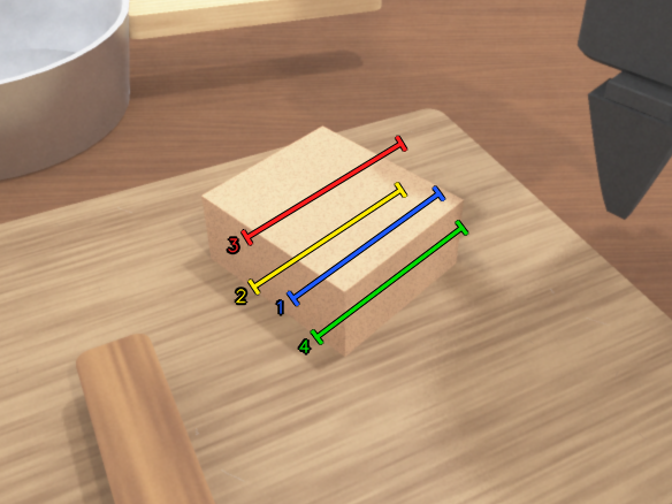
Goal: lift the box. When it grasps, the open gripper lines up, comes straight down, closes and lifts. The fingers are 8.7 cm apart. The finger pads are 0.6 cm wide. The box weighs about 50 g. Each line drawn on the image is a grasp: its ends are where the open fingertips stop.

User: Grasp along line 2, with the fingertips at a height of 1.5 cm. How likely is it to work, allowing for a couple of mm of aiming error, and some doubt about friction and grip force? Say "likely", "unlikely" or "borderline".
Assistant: likely
